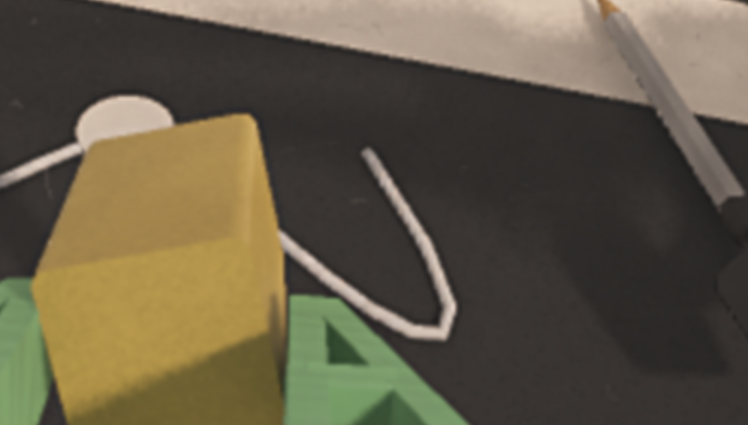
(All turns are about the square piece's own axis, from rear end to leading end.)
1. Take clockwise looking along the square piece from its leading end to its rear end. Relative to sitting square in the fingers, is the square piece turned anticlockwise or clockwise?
clockwise
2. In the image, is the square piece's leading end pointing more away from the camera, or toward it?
away
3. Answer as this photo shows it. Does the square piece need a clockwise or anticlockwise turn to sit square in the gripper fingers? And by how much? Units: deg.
13.9° clockwise
